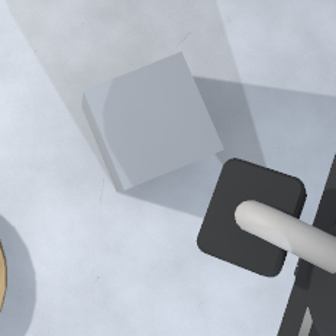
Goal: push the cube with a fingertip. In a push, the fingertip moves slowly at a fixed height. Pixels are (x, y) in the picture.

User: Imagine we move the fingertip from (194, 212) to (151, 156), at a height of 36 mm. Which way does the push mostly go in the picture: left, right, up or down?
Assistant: up

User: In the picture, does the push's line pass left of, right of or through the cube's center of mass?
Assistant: Left of it

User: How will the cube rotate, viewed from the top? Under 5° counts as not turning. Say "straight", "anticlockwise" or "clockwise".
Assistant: clockwise
